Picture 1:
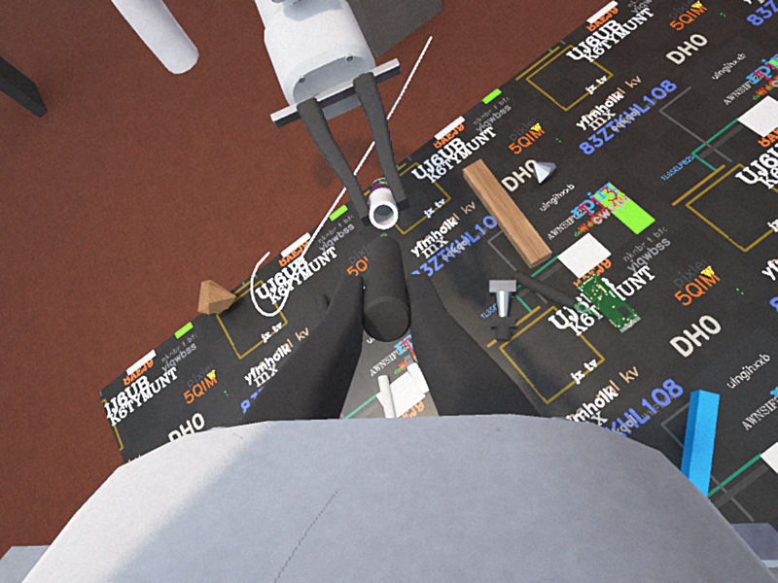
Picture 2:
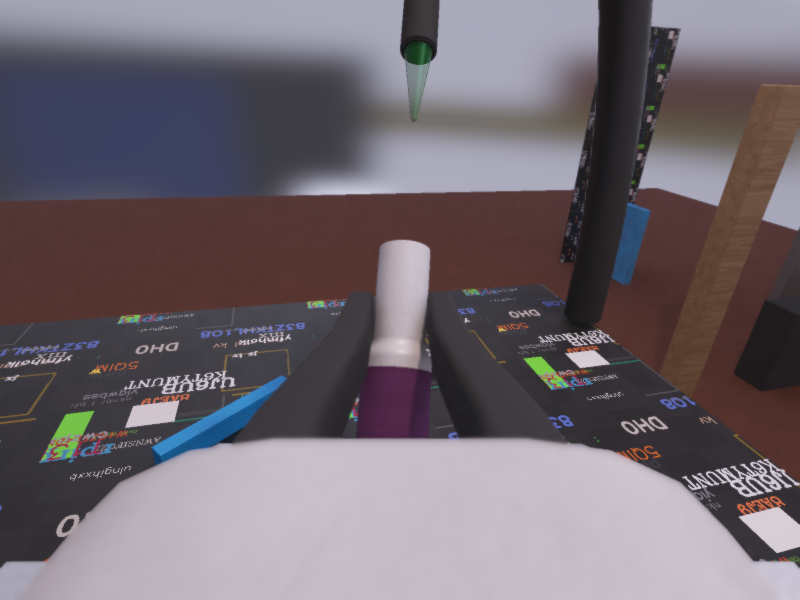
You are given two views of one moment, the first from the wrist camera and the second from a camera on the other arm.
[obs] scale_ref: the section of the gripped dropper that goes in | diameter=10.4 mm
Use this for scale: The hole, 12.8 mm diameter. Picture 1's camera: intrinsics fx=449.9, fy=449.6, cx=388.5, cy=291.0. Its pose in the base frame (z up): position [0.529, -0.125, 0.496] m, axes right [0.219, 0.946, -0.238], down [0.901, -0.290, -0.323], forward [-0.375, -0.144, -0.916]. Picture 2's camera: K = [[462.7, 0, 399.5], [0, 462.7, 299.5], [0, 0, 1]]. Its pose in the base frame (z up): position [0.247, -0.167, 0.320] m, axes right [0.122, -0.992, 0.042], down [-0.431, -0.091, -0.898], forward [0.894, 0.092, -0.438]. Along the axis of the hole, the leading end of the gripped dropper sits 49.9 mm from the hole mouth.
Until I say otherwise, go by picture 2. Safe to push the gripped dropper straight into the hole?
Yes. It's lined up and straight, so slide it straight in.
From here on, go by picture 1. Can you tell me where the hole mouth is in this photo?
(383, 215)
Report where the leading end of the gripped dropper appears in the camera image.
(384, 234)
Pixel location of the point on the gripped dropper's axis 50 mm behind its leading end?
(385, 265)
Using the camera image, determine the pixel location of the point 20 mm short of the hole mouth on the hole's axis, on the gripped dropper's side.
(383, 222)
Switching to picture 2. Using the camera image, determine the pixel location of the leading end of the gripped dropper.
(413, 120)
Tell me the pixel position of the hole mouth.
(404, 250)
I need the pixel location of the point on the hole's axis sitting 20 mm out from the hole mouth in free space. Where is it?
(408, 195)
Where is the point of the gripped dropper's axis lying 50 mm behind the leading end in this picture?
(421, 10)
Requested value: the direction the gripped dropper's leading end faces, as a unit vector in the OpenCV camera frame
[-0.07, 0.96, -0.28]
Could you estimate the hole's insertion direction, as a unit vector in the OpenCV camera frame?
[-0.07, 0.96, -0.28]
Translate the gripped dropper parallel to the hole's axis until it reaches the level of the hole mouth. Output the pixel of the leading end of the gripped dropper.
(404, 250)
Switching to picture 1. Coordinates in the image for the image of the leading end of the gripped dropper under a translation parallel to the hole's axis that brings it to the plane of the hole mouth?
(383, 215)
